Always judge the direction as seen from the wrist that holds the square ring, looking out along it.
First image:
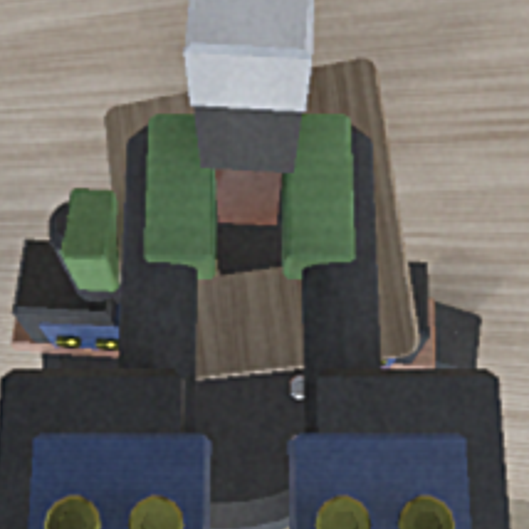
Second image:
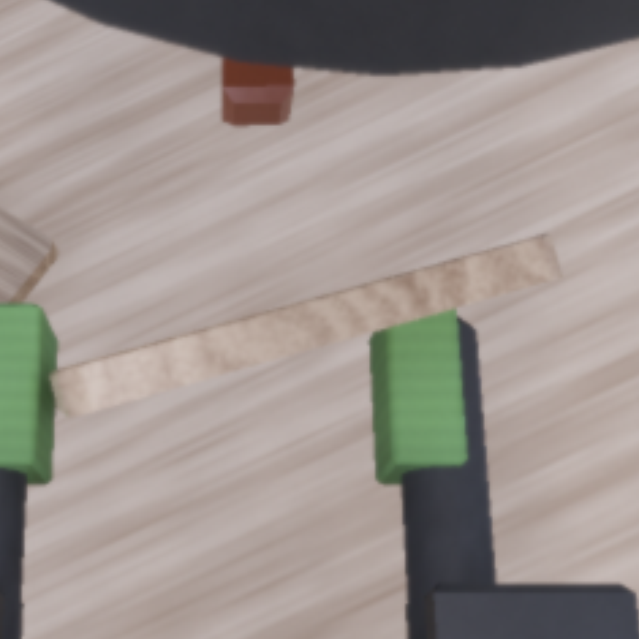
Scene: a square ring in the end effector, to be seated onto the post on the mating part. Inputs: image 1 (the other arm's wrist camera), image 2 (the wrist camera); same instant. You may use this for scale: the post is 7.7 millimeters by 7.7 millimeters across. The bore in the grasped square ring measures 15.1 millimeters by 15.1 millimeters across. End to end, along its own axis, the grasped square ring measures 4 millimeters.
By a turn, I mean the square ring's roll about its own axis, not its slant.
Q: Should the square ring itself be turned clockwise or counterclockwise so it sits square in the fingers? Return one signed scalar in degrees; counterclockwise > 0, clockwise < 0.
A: +11
